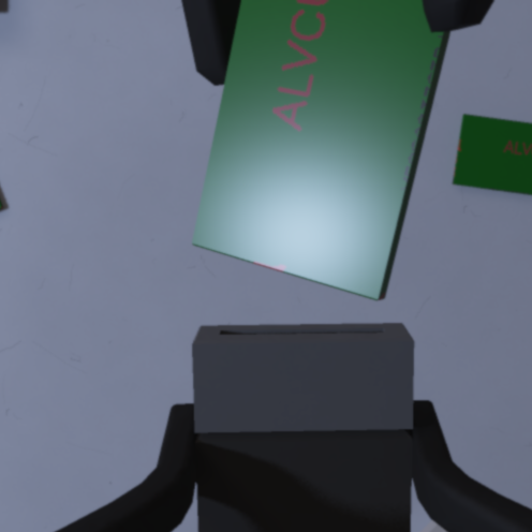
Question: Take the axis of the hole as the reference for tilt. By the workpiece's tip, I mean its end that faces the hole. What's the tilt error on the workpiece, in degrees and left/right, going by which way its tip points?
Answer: 13° left

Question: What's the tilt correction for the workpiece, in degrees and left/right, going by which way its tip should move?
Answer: 13° right

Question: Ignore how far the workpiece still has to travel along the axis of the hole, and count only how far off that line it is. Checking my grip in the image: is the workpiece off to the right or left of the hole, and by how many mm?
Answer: Left, 2.4 mm

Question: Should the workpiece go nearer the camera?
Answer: No

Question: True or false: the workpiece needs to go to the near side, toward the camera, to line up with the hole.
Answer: False
